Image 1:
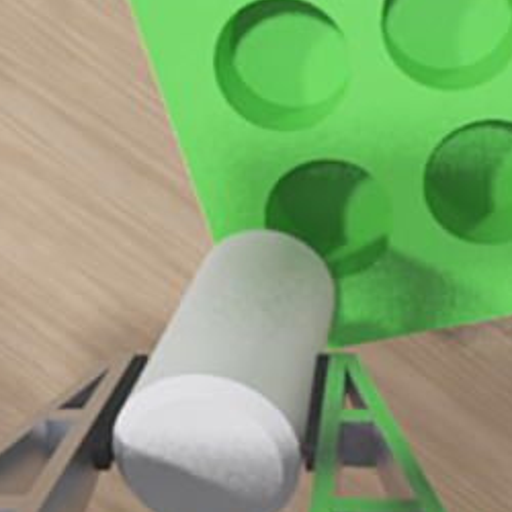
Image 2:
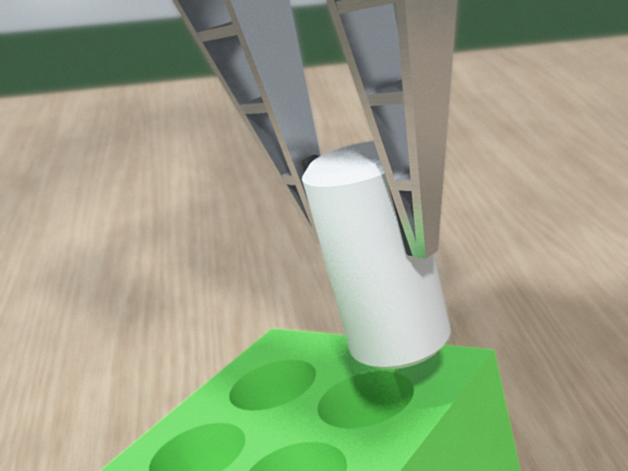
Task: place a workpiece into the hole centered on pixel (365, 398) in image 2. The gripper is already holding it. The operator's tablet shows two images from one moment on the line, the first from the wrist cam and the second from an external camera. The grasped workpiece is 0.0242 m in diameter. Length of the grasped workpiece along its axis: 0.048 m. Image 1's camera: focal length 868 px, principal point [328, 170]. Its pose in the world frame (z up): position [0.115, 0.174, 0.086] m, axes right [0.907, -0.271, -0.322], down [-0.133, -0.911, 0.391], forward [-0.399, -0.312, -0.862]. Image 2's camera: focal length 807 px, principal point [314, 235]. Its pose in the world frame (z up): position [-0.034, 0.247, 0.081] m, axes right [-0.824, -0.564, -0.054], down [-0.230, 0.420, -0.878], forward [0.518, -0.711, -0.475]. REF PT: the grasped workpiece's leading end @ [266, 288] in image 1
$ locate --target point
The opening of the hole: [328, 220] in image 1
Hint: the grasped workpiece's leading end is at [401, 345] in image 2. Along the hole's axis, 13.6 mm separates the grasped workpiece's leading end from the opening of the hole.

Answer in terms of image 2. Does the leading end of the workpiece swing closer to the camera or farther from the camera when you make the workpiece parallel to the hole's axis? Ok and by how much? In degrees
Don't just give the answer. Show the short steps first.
If it were straight, the workpiece would be seen about 62° from end-on
It's seen about 61° from end-on
Its tail end leans 62 - 61 = 1° closer to the camera, so its leading end points farther from the camera
Answer: Closer, 1 deg

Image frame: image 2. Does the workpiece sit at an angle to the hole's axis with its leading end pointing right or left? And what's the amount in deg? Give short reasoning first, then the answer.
Leading end at [401, 345]
30 mm back along its center line: [372, 230]
If it were straight, that would be at [371, 229]
The difference has a component of 0.9 px right
At about 4.47 px/mm, that's 0.9 / 4.47 = 0.2 mm
Its tail end leans asin(0.2 / 30) = 0° that way
Answer: 0 deg

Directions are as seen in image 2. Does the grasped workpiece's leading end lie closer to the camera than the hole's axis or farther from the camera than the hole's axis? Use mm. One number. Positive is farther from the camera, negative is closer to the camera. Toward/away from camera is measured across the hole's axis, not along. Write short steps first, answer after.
Image 2: leading end at [401, 345], hole at [365, 398]
Image 1: leading end at [266, 288], hole at [328, 220]
Let g be the gap along the axis, d the offset away from image 2's camera, and s the offset to the right in image 2
s ≈ 11.8 mm
In image 2 it looks 9.6 mm out along the axis: 0.86 g + 0.52 d - 0.02 s = 9.6
In image 1 it looks -8.2 mm across the axis (right is positive): 0.91 d - 0.42 s = -8.2
Solving: g = 13.6 mm, d = -3.6 mm
Answer: -3.6

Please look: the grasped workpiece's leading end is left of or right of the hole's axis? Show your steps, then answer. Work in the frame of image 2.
Leading end at [401, 345], hole at [365, 398]
Gap along the axis ≈ 13.6 mm
Pushed straight in, it lands at [414, 393]
Its miss has a component of 48.3 px right
Scale that way ≈ 4.09 px/mm
Offset = 48.3 / 4.09 = 11.8 mm
Answer: Right

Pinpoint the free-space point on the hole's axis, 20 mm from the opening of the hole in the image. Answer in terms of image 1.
[318, 268]

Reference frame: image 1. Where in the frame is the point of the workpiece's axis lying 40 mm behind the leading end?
[216, 429]

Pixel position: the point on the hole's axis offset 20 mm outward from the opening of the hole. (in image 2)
[345, 327]

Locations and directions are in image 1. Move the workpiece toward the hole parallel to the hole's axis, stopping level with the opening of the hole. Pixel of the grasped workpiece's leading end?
[277, 254]
